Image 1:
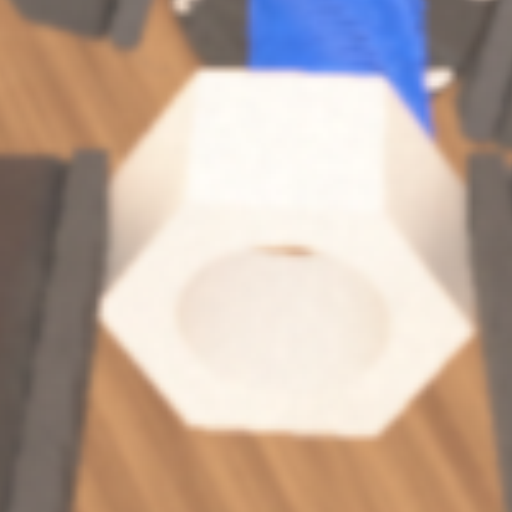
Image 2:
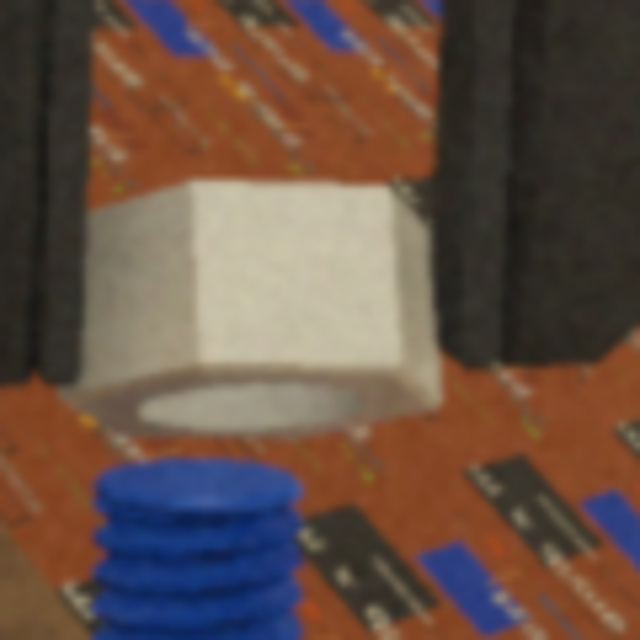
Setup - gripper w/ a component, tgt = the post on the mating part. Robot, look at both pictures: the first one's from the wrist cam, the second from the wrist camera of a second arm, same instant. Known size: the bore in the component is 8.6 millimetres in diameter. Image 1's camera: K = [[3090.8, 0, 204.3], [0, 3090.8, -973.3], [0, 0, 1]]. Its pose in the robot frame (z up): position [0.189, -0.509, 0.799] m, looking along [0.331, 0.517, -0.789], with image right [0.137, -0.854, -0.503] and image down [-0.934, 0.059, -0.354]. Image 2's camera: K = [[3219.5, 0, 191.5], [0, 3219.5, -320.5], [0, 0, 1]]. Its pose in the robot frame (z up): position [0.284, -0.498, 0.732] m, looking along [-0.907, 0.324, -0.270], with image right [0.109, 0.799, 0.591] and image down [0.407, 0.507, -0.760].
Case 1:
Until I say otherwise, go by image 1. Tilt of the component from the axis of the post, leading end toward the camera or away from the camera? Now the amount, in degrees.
toward, 21 degrees
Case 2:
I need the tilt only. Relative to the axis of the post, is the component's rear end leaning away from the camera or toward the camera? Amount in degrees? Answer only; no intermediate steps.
away, 21 degrees
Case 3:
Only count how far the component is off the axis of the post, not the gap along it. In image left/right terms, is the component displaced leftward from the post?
Yes
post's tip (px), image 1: (341, 154)
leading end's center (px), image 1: (291, 182)
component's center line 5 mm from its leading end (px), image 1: (285, 283)
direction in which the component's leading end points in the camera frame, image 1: [0.07, -0.47, 0.88]
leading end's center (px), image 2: (253, 407)
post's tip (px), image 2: (198, 478)
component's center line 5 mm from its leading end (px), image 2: (247, 274)
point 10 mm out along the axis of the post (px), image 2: (200, 205)
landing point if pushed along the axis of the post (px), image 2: (252, 476)
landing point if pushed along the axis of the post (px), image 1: (291, 153)
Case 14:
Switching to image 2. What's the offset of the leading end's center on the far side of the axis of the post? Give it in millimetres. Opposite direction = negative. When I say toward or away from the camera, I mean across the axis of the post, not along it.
+0.5
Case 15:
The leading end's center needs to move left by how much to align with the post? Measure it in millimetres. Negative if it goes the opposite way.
+2.0
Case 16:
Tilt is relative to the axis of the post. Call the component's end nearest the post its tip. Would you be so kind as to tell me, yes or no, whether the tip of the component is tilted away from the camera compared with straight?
No
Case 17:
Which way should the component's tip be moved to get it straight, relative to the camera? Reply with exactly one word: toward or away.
away
